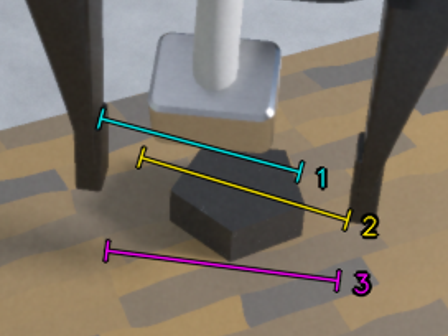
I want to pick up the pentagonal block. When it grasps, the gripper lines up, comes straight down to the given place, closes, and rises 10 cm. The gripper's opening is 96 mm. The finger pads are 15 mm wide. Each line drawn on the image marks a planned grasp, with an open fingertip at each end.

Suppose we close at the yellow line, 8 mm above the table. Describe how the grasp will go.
It's held firmly, and lifts cleanly.
